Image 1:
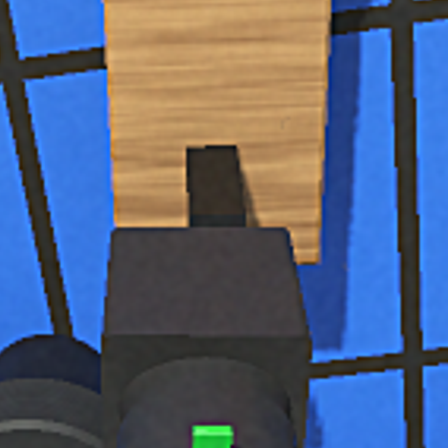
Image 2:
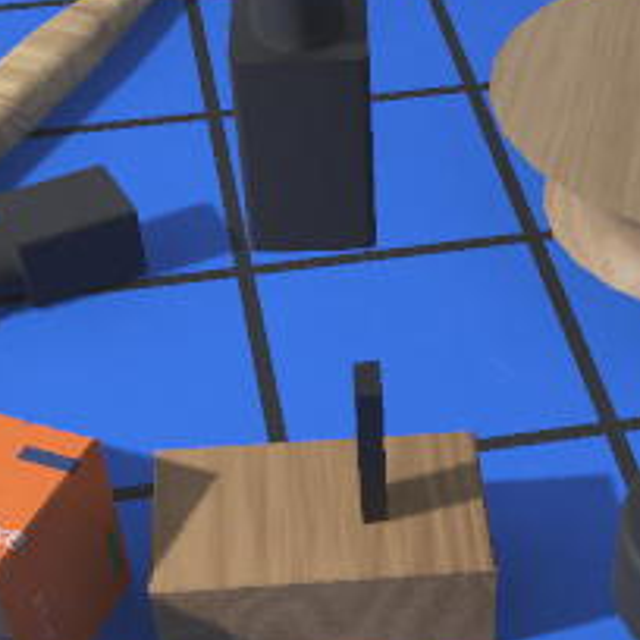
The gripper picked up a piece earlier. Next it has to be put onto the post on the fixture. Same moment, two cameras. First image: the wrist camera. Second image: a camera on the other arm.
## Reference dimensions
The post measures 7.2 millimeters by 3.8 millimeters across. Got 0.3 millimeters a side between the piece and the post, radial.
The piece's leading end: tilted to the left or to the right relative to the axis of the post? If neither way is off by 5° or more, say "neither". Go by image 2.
neither
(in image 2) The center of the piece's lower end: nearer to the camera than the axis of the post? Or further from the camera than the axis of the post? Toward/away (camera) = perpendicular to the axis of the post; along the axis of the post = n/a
nearer
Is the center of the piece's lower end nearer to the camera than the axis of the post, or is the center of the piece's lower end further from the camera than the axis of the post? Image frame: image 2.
nearer
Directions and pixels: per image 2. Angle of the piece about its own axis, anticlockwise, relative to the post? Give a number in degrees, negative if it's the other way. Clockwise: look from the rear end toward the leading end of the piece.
-2
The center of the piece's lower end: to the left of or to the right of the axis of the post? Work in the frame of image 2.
left
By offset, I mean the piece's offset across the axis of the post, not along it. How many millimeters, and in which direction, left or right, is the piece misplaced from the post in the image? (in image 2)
5.6 mm, left
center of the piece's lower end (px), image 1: (198, 291)
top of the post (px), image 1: (217, 228)
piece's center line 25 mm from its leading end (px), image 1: (205, 418)
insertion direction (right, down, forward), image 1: [0.03, -0.55, 0.83]
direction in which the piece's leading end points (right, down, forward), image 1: [0.03, -0.55, 0.83]
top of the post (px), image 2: (367, 378)
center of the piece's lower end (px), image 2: (313, 207)
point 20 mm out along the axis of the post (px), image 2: (361, 254)
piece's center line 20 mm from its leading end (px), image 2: (301, 47)
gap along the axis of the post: 0.0289 m
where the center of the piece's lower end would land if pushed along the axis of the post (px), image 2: (327, 394)
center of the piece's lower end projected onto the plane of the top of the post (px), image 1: (193, 186)
